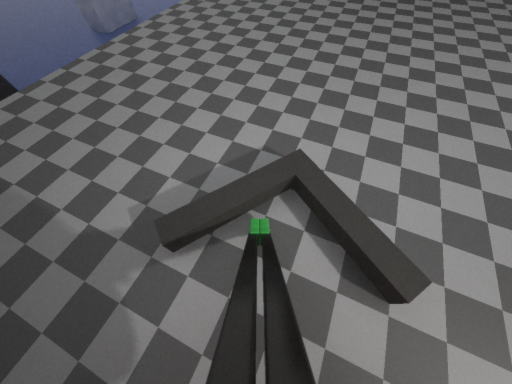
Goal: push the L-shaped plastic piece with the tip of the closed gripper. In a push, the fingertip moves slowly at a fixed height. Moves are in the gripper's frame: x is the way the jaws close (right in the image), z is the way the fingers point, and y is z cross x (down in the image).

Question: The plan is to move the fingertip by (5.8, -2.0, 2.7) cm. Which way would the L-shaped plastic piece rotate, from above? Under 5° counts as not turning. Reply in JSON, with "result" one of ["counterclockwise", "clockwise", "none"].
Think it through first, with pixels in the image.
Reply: The push goes from (259, 224) to (326, 187).
In the image, it goes mostly right.
The center of mass is at (286, 208).
The push's line passes through the center of mass.
Pushing right, through the center of mass, slides it with almost no turn.
Answer: {"result": "none"}

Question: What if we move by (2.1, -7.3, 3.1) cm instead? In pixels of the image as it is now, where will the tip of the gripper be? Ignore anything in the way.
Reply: (285, 122)

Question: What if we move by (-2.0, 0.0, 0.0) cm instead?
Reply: (234, 224)
